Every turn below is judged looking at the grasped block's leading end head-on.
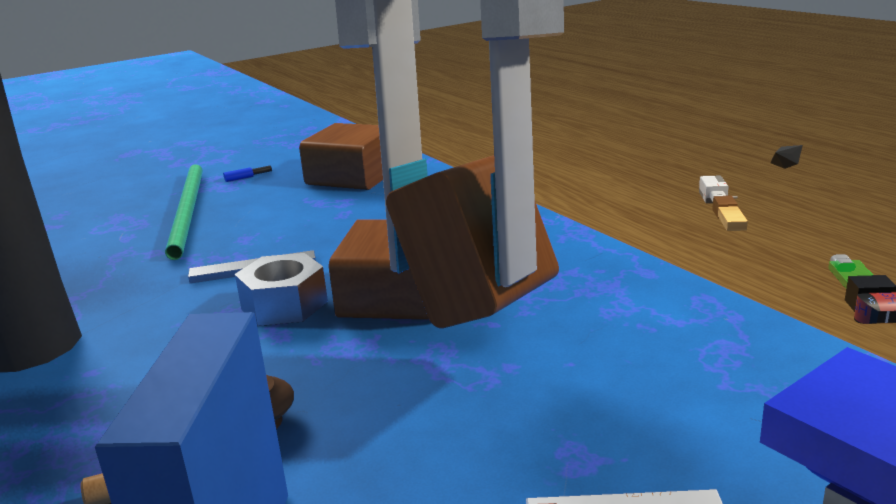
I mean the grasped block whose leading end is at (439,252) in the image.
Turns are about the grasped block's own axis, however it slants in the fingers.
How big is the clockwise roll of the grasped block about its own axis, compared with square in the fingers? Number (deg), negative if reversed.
-21
